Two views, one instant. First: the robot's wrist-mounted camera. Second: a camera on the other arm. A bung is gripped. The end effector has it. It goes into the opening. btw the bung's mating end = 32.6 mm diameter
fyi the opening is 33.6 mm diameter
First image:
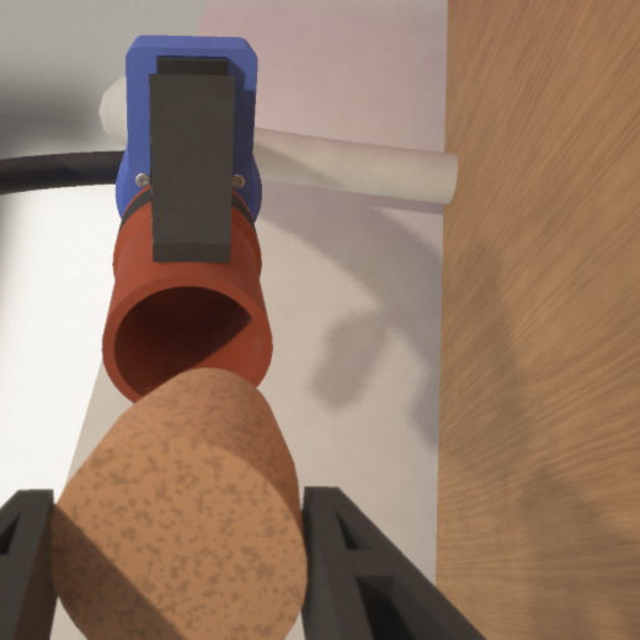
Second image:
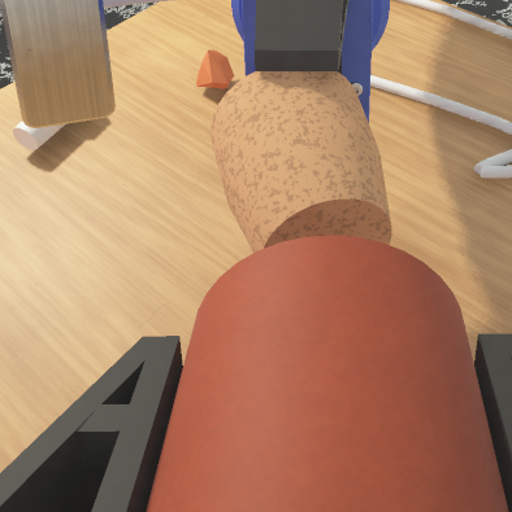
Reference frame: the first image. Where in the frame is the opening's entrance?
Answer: (187, 350)
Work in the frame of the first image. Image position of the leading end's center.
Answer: (211, 431)
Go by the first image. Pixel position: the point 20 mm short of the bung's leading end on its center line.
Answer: (193, 491)
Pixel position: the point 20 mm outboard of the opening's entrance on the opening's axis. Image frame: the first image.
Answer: (187, 410)
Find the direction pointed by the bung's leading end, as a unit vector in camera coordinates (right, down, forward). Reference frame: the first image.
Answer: [0.14, -0.11, 0.99]
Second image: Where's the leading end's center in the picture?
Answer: (328, 247)
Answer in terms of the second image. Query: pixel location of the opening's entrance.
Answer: (330, 344)
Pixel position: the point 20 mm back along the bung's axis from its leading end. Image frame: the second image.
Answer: (303, 173)
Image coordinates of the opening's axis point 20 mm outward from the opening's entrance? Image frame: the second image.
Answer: (330, 251)
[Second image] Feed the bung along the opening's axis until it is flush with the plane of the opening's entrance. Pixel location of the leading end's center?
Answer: (326, 367)
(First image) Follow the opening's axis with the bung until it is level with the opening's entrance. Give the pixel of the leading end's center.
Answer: (207, 348)
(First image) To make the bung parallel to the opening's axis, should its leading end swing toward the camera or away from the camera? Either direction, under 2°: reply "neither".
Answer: Toward
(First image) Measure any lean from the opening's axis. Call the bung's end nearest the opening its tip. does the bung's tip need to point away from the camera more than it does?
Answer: no
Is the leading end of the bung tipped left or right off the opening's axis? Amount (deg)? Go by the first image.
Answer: Right, 9.7°
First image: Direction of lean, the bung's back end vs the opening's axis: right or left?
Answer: Left
